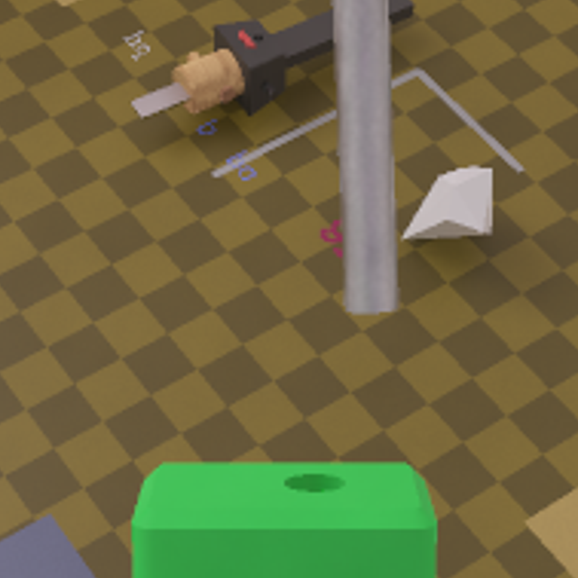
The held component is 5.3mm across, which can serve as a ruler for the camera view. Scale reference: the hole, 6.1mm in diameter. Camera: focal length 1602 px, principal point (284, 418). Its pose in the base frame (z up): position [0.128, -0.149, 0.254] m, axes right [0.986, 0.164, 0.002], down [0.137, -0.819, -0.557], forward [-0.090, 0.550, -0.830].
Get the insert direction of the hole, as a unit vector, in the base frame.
[0.11, -0.66, -0.74]
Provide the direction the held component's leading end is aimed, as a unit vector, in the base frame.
[0.16, -0.69, -0.71]
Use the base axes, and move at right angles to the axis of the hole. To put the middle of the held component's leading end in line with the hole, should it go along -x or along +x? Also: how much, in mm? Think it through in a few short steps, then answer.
Move right ≈ -5.4 mm, along [0.99, 0.14, 0.03]
Move to the far side ≈ -5.1 mm, along [-0.08, 0.74, -0.67]
x: -5.4 × 0.99 + -5.1 × -0.08 = -4.9 mm
Answer: 4.9 mm -x
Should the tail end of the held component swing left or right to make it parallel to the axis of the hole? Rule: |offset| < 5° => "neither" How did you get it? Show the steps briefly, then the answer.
Leading end at (372, 309)
20 mm back along its center line: (364, 102)
If it were straight, that would be at (374, 102)
The difference has a component of 10.4 px left
At about 10.48 px/mm, that's 10.4 / 10.48 = 1.0 mm
Its tail end leans asin(1.0 / 20) = 3° that way, so its leading end points right
Answer: neither
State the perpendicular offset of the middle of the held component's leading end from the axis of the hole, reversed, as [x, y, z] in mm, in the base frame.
[-5.0, -4.5, 3.3]
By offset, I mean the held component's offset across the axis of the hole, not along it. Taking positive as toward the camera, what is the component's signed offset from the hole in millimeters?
-5.1 mm
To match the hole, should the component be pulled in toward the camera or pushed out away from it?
Pulled in
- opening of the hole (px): (314, 482)
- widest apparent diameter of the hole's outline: 62 px
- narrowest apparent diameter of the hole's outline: 18 px
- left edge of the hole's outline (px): (283, 482)
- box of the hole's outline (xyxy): [283, 474, 346, 491]
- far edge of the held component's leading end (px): (371, 306)
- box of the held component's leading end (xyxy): [345, 305, 398, 313]
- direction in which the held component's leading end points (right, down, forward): [0.05, 0.98, 0.19]
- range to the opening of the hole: 15.7 cm
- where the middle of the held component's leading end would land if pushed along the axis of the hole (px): (369, 468)
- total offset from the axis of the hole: 7.5 mm
